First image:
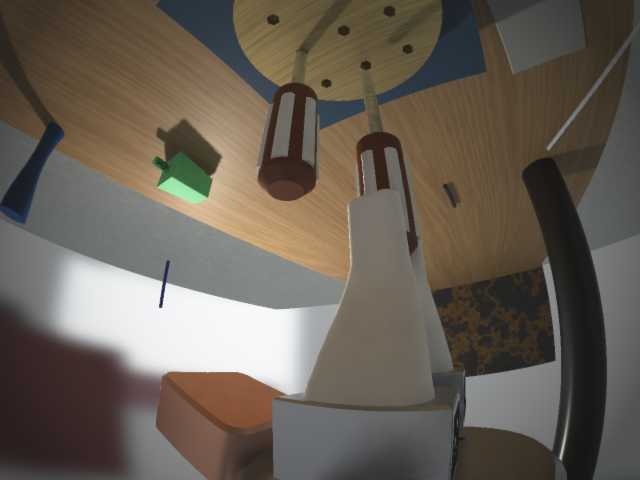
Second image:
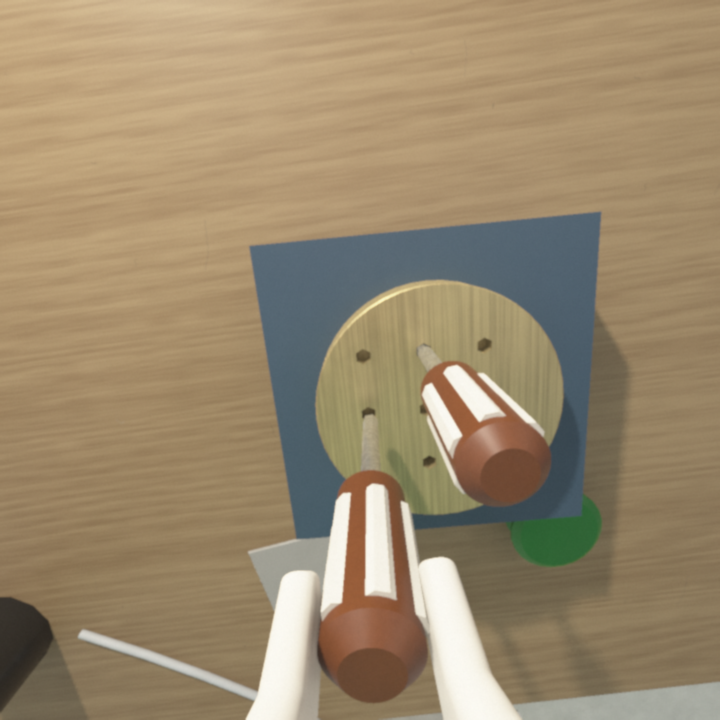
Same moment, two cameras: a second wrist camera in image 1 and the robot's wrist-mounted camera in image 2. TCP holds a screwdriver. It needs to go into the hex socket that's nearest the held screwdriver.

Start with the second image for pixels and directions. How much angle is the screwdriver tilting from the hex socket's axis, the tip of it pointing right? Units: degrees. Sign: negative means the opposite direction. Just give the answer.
2

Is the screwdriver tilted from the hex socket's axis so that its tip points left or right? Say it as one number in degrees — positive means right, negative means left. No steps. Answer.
2

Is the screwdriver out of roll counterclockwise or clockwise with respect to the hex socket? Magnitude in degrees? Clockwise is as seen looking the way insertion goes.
22° clockwise

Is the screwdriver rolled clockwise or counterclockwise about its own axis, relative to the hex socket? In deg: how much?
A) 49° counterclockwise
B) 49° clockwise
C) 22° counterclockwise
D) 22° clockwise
D

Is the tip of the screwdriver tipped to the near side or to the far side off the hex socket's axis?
Far side

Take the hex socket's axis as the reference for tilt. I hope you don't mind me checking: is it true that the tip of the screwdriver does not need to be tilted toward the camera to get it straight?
No

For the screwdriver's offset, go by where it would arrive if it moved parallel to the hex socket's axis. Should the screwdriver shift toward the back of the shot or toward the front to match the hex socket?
Toward the back

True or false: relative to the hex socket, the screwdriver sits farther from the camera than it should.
False
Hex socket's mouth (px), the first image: [365, 65]
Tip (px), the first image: [365, 74]
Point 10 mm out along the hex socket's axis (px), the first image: [368, 75]
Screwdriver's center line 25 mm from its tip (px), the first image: [371, 107]
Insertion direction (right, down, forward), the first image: [0.01, -0.92, 0.40]
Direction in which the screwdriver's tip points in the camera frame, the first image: [0.01, -0.93, 0.37]
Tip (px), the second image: [370, 420]
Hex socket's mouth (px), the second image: [368, 414]
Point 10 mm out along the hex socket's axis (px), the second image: [369, 425]
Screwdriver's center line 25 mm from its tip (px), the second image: [370, 455]
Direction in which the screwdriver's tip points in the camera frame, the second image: [0.02, -0.24, 0.97]
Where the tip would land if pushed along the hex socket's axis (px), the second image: [369, 410]
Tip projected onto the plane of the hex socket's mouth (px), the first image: [363, 65]

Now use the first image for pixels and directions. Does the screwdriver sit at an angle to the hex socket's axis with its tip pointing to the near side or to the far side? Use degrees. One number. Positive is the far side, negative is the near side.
-2

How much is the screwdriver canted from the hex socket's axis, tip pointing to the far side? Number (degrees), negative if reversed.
-2

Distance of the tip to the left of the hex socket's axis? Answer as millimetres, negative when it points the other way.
1.3
